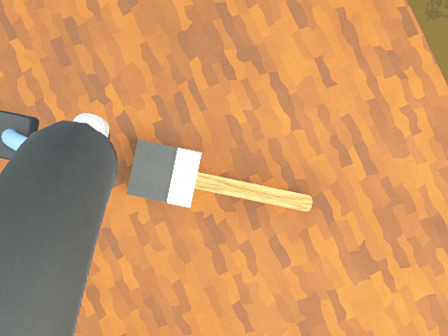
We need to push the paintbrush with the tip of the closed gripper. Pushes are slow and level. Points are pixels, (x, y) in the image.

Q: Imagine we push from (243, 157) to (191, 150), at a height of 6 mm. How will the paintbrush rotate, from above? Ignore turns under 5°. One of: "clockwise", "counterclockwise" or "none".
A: counterclockwise
